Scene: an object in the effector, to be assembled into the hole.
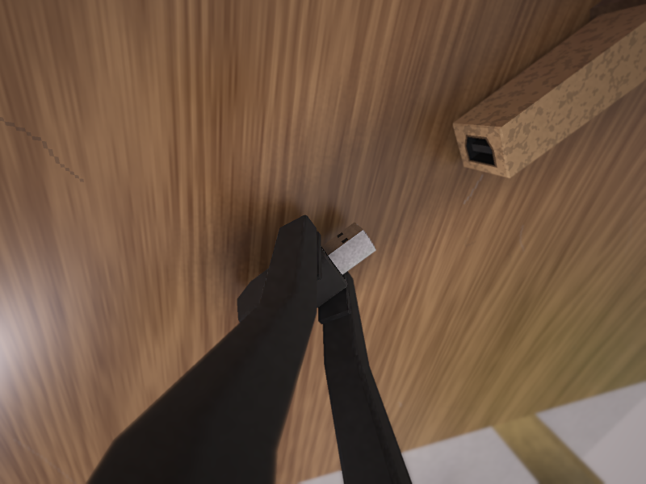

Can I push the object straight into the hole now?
Yes. It's lined up and straight, so guide it straight in.
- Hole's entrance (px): (479, 150)
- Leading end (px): (364, 234)
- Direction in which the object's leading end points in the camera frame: [0.81, -0.59, -0.03]
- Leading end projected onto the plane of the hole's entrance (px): (479, 150)
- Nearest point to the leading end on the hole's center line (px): (364, 234)
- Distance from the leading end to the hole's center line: 0.1 mm
